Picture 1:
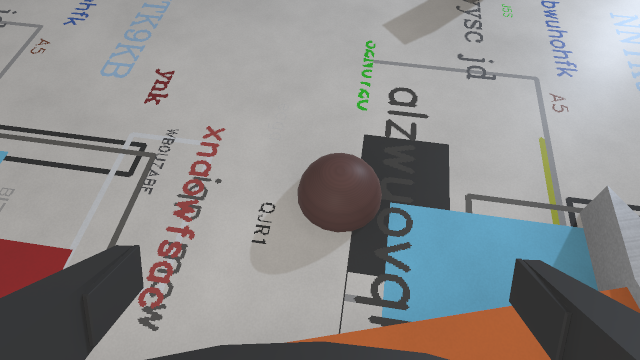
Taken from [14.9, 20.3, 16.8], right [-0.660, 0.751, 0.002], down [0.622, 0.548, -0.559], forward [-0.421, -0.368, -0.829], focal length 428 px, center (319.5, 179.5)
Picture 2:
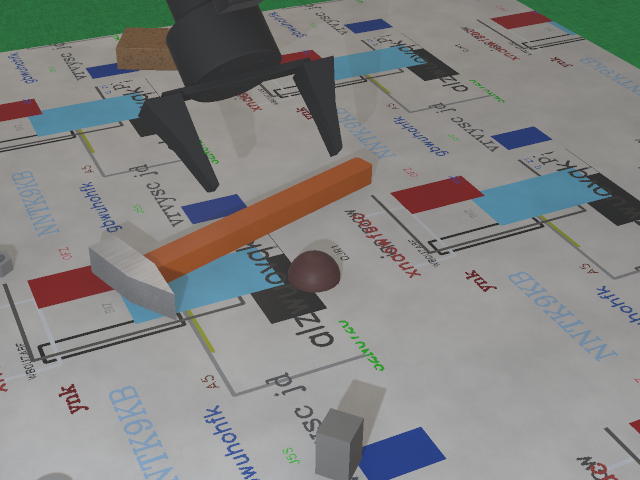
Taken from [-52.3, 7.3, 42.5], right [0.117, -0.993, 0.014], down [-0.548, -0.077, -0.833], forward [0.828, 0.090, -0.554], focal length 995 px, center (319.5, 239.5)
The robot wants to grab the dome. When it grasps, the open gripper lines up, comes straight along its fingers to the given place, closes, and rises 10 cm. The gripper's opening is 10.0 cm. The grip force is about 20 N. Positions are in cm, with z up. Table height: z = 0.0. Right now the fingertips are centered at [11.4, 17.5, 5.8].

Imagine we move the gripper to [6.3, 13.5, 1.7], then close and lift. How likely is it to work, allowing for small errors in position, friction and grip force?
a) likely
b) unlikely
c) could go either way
b

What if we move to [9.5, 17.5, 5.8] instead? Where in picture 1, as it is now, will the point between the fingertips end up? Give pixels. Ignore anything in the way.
[368, 225]

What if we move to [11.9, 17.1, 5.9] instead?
[302, 274]

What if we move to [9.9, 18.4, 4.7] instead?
[381, 269]

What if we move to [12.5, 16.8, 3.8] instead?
[285, 308]

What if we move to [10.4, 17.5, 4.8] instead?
[349, 260]

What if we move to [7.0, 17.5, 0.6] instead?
[393, 243]

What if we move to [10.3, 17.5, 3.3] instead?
[346, 276]

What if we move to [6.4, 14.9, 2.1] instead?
[356, 178]
